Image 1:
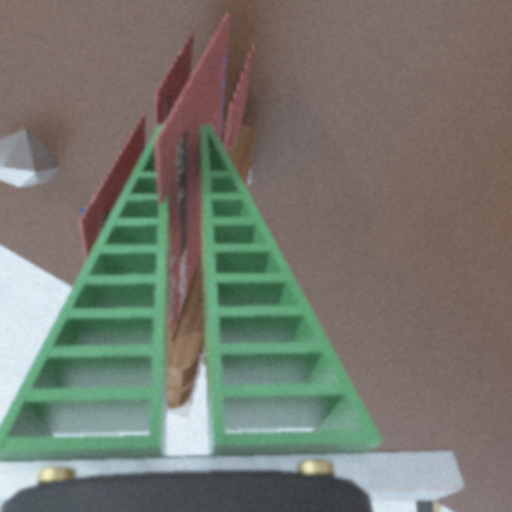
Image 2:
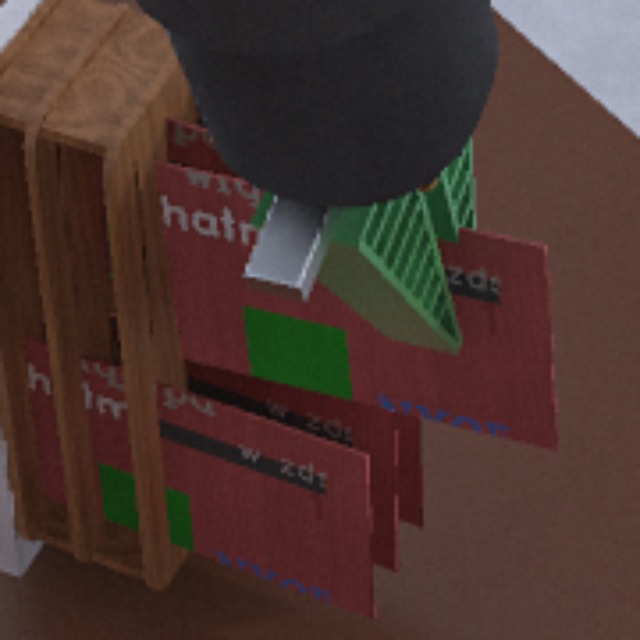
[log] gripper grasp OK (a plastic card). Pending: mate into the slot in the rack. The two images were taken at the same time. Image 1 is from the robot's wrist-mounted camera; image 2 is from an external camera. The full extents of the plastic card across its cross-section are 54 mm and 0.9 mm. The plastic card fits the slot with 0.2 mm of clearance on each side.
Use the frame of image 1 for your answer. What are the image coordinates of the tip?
(194, 269)
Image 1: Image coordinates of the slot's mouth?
(192, 279)
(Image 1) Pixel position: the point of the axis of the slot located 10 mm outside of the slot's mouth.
(194, 263)
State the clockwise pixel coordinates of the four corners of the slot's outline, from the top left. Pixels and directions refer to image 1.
(206, 230), (209, 230), (175, 339), (171, 338)
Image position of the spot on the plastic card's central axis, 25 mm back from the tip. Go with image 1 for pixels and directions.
(194, 228)
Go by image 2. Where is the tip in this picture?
(169, 261)
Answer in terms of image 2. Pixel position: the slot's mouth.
(143, 252)
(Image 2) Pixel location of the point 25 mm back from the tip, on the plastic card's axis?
(275, 286)
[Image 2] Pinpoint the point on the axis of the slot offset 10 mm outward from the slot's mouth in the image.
(185, 266)
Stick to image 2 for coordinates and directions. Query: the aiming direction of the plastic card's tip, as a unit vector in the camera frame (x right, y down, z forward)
[-0.89, -0.13, 0.43]
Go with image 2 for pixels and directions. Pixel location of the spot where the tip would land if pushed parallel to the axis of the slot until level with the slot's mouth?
(143, 253)
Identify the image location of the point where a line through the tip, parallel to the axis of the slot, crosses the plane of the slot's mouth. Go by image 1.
(193, 279)
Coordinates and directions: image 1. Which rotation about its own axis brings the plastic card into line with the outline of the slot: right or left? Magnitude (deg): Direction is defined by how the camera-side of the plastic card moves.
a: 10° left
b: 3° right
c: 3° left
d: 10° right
b
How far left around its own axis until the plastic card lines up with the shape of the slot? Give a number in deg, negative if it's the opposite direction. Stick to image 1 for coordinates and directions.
-3
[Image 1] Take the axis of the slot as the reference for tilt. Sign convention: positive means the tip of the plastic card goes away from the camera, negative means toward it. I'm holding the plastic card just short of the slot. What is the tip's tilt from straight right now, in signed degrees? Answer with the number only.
4
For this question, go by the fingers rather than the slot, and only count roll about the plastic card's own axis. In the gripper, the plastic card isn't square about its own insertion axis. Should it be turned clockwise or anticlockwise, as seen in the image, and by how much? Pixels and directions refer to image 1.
anticlockwise, 19°
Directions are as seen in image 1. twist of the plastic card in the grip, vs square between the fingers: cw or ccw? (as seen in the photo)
cw
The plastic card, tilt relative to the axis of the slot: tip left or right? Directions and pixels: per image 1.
right
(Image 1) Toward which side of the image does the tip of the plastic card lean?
Right
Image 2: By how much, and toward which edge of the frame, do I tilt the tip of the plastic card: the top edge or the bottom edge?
5° toward the top edge
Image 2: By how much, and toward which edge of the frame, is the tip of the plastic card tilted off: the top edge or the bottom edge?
5° toward the bottom edge
